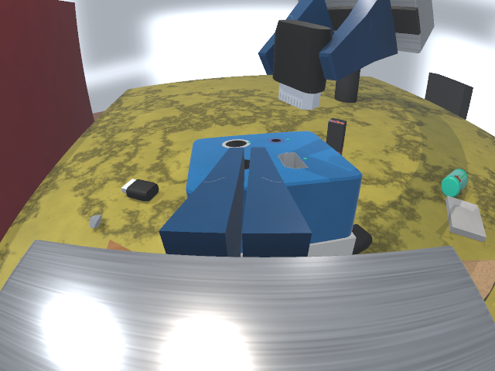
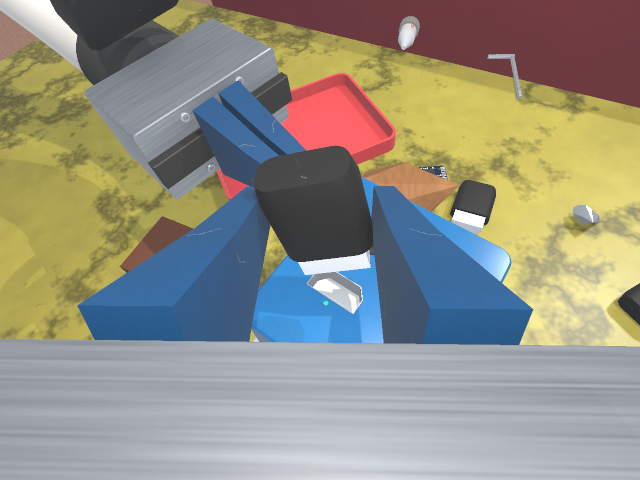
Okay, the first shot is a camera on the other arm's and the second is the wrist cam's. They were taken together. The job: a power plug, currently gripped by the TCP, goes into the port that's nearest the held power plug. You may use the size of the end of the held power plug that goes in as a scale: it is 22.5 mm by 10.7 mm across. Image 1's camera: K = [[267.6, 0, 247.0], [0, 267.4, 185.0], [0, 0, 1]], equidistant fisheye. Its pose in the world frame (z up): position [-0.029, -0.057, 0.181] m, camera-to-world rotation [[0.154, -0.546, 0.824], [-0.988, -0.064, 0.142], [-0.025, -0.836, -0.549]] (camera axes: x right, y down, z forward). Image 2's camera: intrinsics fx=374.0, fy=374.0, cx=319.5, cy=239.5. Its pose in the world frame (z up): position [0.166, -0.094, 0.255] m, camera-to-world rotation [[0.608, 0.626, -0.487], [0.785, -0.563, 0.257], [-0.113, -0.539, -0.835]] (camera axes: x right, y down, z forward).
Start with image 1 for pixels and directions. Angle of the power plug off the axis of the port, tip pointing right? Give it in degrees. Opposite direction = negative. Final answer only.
-5.5
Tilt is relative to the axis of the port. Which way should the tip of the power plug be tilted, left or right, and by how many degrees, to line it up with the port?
Right, 5.5 degrees
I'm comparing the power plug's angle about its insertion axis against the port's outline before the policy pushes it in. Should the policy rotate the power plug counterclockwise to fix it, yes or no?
No.
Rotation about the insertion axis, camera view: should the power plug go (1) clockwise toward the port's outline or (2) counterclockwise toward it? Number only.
1
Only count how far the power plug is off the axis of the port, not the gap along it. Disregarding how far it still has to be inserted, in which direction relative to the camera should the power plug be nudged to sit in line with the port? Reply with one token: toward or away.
toward
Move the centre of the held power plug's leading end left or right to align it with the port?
Left
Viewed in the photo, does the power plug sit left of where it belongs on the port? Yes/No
No
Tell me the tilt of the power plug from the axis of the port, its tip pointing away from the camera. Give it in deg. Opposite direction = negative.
+14.8
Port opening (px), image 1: x=291, y=160
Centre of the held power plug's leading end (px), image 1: x=295, y=101
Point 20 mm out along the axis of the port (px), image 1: x=291, y=126
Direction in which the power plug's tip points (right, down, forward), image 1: [-0.01, 0.73, 0.68]
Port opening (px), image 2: x=337, y=287
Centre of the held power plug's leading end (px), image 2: x=337, y=258
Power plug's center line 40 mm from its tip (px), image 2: x=303, y=174
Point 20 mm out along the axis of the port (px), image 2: x=337, y=267
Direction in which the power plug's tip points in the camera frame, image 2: [0.26, 0.60, 0.76]
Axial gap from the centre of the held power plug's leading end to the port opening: 33.0 mm
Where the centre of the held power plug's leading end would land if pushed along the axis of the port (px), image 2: x=336, y=294
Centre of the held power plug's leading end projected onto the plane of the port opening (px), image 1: x=294, y=158
